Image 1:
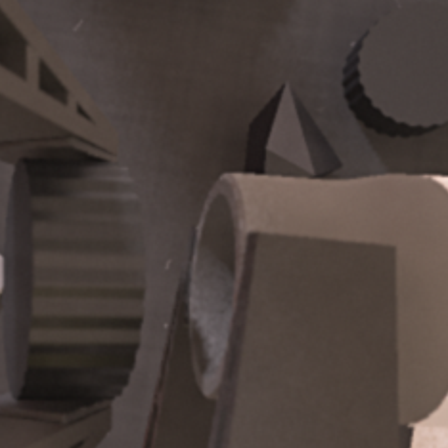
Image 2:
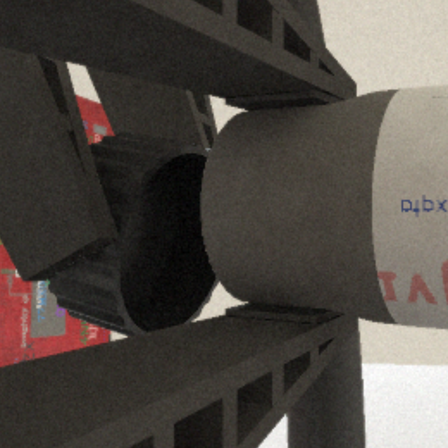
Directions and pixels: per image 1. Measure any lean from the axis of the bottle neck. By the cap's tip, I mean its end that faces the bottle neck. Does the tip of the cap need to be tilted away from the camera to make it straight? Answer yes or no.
no
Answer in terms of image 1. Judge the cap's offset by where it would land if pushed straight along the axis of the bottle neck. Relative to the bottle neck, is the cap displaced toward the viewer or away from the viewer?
Away from the viewer
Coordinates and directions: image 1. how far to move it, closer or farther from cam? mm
closer, 7.6 mm
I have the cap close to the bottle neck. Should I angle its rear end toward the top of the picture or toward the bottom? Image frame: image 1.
Top
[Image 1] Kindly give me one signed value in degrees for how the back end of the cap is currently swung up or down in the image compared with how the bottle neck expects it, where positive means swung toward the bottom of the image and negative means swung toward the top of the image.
+3°
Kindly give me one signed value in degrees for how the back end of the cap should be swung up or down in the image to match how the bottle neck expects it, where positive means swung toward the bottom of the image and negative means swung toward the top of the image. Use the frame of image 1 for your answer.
-3°
